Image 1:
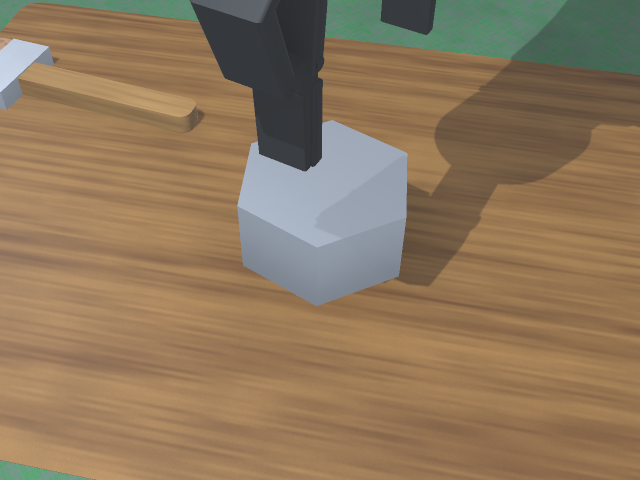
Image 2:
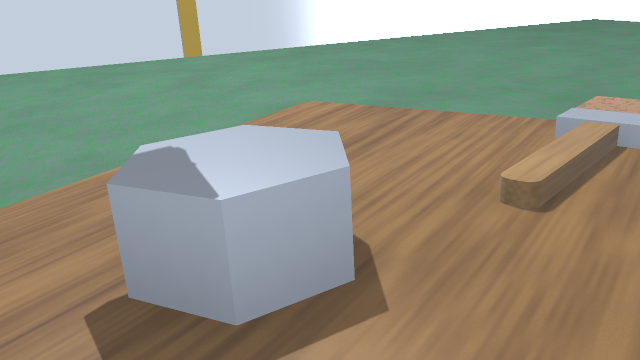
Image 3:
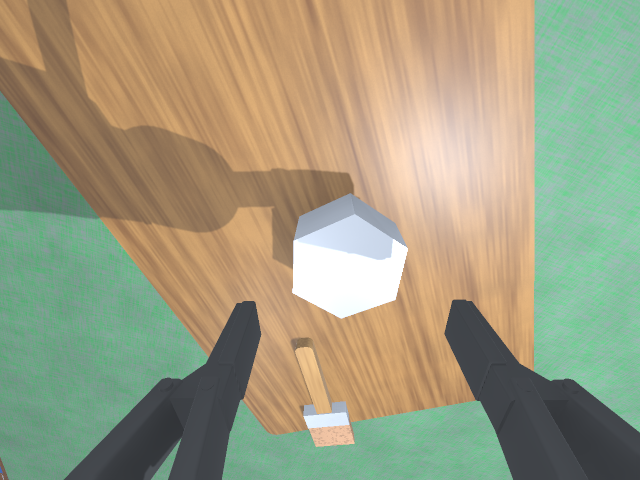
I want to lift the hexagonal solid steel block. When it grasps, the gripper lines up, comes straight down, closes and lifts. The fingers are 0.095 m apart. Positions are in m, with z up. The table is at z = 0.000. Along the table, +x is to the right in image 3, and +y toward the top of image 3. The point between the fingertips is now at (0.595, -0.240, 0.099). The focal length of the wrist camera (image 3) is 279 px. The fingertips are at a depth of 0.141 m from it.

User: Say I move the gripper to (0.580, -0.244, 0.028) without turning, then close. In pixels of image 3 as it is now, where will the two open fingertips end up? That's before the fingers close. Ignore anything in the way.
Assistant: (260, 253) and (389, 251)

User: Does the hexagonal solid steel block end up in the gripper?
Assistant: No

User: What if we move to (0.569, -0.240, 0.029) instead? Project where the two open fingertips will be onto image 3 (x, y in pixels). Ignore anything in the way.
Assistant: (244, 249) and (374, 247)

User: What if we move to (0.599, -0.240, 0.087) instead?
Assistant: (271, 303) and (448, 301)
